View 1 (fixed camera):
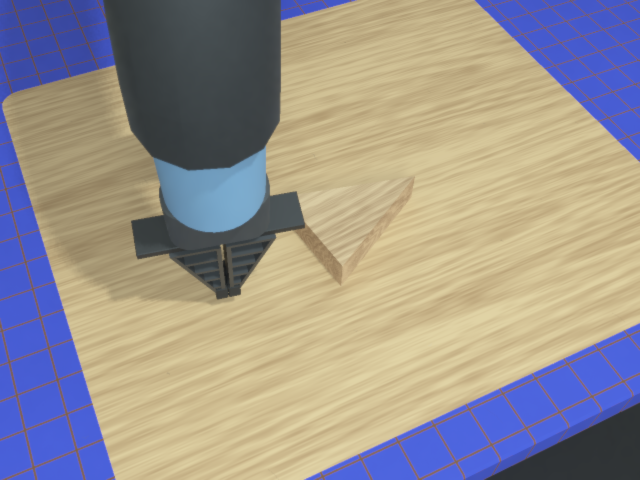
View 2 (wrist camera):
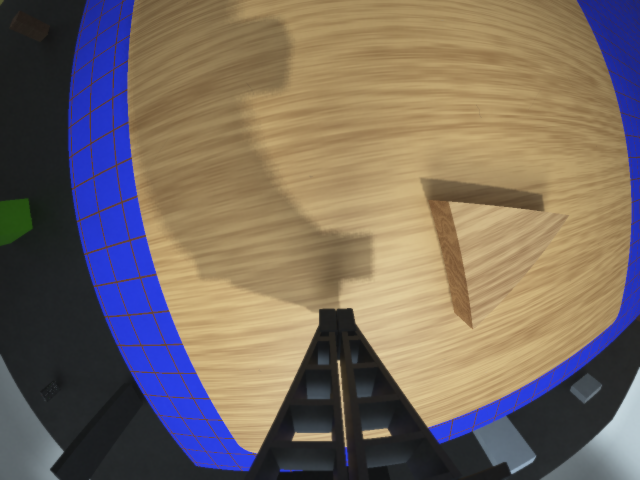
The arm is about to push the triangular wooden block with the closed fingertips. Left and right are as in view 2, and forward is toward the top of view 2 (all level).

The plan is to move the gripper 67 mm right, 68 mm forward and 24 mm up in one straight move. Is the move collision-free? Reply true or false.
true
